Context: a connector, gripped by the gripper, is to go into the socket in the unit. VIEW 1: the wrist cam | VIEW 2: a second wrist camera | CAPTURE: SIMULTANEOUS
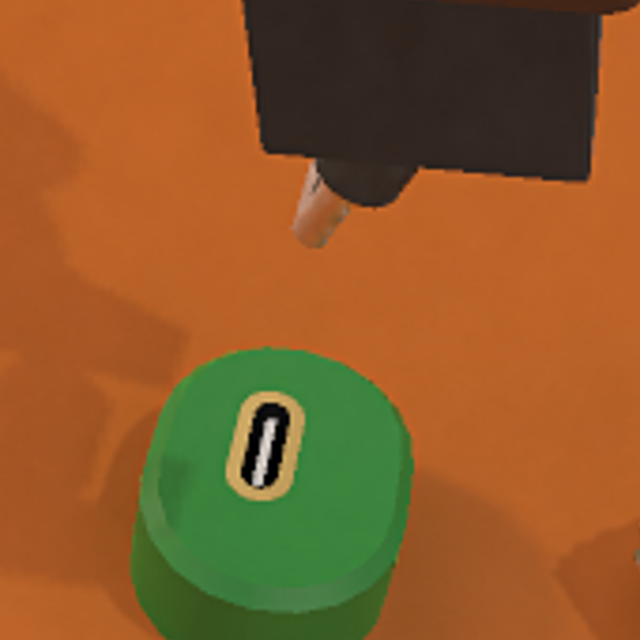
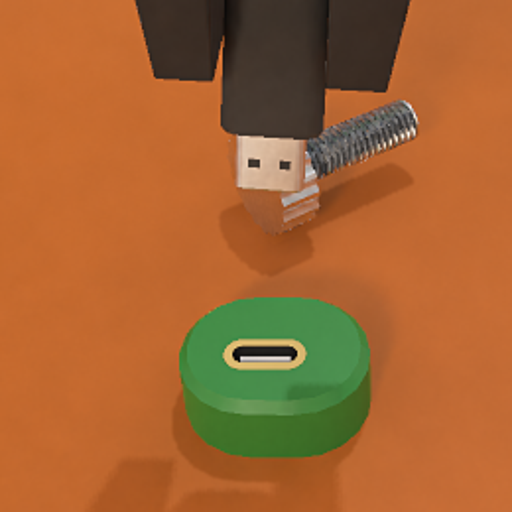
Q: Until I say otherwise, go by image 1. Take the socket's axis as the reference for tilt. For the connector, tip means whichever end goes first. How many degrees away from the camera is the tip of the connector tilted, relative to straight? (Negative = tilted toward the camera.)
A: 6°

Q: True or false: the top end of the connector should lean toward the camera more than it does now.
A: False

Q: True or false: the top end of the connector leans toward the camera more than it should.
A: True

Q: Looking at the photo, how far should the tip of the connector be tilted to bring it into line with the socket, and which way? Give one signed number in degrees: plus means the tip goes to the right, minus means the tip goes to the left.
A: 17°

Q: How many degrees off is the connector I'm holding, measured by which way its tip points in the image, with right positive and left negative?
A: -17°

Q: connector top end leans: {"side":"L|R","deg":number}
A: {"side":"R","deg":17}

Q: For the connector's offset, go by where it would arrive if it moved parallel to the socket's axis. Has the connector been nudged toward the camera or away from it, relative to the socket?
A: Toward it
